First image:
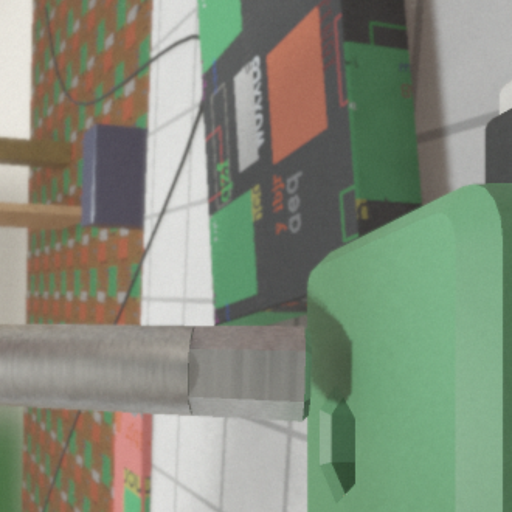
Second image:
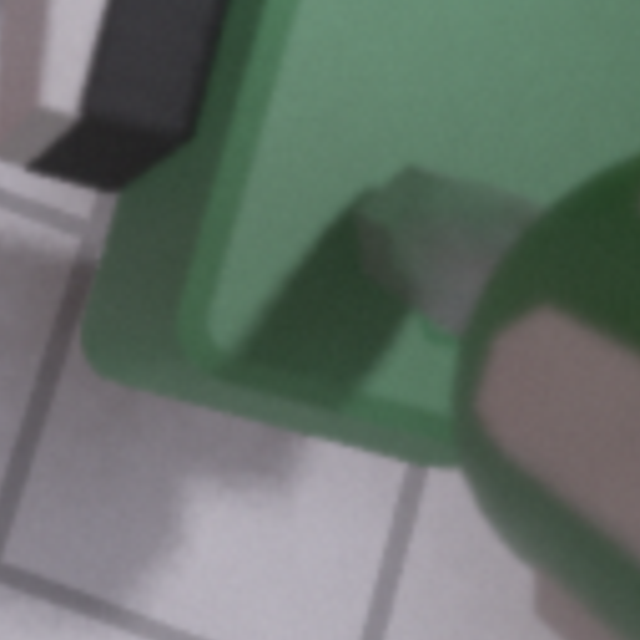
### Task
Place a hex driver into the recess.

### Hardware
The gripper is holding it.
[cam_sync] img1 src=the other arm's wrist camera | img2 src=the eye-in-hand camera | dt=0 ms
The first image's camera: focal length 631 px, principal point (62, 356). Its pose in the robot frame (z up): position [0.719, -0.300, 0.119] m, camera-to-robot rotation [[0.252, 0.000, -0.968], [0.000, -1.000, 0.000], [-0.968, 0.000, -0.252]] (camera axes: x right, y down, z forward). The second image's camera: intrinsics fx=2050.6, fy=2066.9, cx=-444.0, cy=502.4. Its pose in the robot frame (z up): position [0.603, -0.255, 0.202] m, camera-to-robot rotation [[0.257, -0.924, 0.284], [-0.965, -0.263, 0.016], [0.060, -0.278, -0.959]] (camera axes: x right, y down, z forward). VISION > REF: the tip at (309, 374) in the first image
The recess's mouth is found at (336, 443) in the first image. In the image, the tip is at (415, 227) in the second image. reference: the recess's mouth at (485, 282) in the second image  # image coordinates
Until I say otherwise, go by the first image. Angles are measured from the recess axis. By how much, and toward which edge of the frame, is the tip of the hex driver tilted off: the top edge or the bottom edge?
3° toward the bottom edge
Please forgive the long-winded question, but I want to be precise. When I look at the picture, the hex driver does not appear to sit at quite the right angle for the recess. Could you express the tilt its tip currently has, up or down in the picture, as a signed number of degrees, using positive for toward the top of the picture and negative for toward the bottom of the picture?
-3°
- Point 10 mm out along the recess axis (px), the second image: (554, 273)
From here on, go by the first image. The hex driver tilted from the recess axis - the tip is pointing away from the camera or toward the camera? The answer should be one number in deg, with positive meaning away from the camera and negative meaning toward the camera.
-14
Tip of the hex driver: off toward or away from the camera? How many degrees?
Toward, 14°
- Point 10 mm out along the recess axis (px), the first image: (222, 442)
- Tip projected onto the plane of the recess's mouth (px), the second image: (399, 230)
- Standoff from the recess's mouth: 2.8 mm
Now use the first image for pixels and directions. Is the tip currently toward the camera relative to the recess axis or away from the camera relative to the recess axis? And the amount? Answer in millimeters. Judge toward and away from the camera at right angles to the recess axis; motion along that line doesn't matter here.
Toward, 2.2 mm
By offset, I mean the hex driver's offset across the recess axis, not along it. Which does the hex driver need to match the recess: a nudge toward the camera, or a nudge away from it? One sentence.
It needs a nudge away from the camera.
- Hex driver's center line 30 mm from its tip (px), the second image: (585, 317)
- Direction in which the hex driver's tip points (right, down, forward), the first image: [0.94, 0.02, -0.33]
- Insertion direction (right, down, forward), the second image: [0.03, -0.05, 1.00]
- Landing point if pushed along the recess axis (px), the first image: (343, 374)
